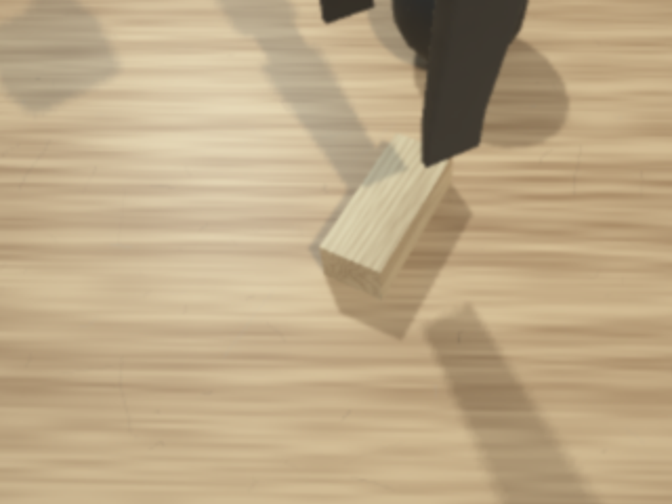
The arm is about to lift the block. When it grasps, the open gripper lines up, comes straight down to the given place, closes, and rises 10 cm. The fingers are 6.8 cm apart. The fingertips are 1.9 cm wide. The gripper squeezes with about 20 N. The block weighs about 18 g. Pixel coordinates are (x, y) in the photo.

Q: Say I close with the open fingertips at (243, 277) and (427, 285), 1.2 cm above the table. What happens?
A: It slips out as the fingers close.
